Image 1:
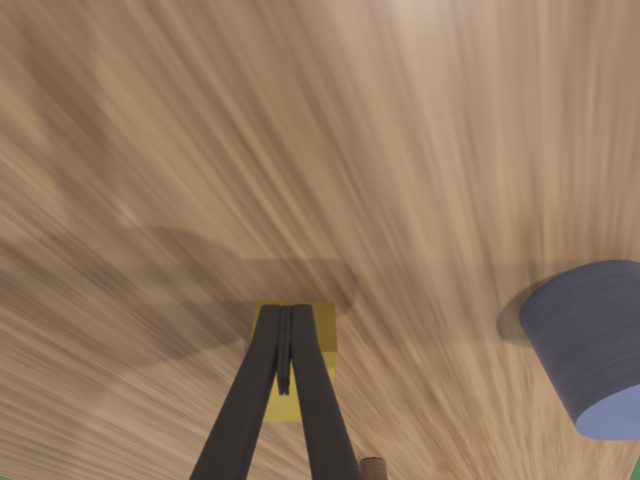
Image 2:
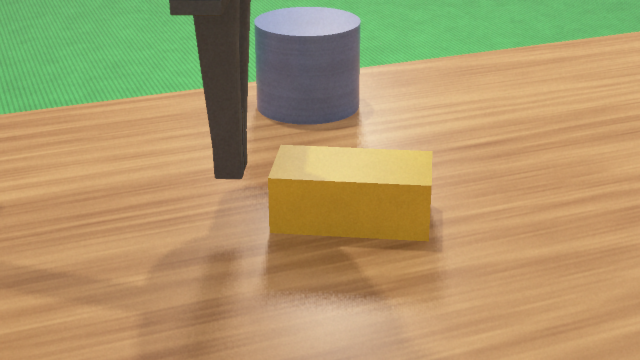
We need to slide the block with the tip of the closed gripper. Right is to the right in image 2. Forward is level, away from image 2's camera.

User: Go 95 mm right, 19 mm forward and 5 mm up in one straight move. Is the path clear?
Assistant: No.
